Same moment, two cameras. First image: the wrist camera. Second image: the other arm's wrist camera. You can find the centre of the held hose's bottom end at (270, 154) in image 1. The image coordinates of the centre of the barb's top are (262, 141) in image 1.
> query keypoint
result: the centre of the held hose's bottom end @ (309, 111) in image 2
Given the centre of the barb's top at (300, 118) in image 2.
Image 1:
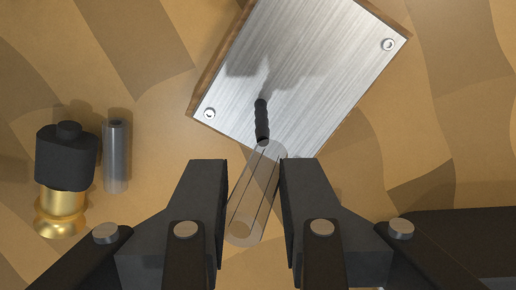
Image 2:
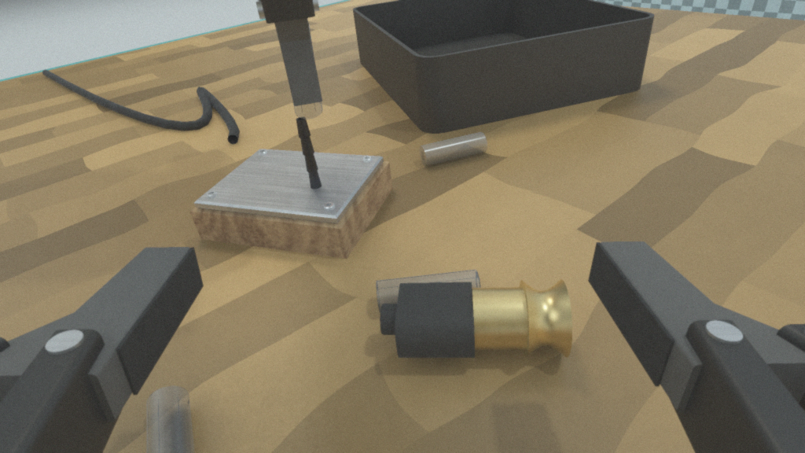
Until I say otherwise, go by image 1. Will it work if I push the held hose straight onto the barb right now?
No. Swing the held hose's back end 15° right, pivoting on its leading end. Move the held hose 2.0 mm left and 3.8 mm to the near side. Then push it straight on.
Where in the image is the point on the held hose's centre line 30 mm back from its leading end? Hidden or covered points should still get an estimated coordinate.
(243, 218)
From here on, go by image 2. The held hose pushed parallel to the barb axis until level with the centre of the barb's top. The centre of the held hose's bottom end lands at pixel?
(309, 114)
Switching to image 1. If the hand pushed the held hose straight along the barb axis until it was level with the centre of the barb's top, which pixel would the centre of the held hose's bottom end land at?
(270, 151)
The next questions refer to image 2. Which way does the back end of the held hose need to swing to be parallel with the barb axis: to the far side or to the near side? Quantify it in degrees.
Far side, 15°
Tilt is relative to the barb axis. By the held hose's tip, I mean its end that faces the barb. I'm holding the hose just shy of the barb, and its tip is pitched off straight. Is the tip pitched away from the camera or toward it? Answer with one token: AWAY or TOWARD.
AWAY
